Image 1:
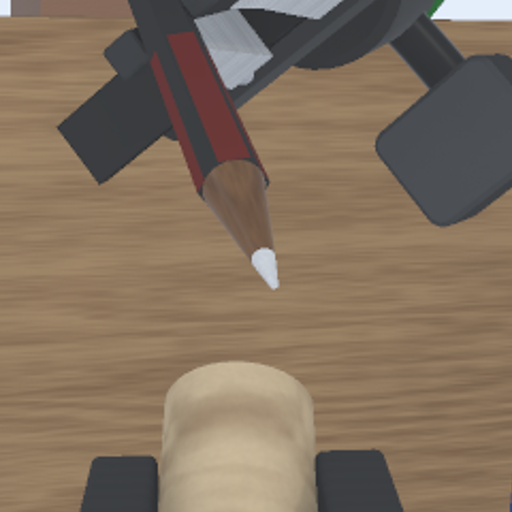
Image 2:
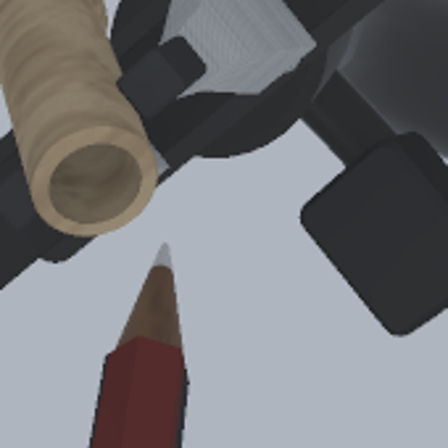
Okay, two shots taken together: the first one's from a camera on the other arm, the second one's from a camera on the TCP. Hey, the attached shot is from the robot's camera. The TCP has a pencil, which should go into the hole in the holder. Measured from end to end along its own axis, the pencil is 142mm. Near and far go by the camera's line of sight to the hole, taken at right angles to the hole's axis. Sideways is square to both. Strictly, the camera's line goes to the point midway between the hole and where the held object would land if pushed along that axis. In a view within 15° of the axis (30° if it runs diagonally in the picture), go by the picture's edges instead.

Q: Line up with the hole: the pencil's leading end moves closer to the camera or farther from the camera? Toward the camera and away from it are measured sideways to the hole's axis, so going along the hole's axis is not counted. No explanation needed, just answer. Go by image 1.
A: Farther
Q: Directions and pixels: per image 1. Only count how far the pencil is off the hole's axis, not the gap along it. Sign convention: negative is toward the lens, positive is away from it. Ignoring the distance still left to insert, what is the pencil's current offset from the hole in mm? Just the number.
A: -4.7
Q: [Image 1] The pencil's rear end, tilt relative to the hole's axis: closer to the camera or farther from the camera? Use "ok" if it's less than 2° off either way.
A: Farther
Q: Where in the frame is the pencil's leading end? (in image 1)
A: (274, 285)
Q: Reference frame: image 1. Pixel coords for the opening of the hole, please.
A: (238, 405)
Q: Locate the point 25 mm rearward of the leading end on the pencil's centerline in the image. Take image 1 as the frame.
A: (232, 185)
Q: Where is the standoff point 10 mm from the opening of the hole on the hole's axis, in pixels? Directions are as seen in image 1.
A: (239, 340)
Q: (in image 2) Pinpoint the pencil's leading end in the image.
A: (165, 246)
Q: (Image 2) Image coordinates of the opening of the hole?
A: (95, 184)
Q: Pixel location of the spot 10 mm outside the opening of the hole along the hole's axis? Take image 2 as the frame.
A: (109, 226)
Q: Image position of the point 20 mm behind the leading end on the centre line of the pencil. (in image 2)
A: (150, 345)
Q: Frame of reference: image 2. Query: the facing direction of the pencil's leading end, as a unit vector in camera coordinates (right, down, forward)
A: [0.20, -0.70, 0.68]
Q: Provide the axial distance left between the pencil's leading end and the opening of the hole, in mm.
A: 15.2
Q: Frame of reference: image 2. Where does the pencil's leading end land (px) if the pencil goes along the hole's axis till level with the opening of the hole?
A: (141, 181)
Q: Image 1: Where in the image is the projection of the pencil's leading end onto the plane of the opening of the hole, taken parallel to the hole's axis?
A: (275, 381)
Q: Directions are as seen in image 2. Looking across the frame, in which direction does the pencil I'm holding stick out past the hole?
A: To the right.
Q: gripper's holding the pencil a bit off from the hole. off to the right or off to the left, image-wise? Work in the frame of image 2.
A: to the right
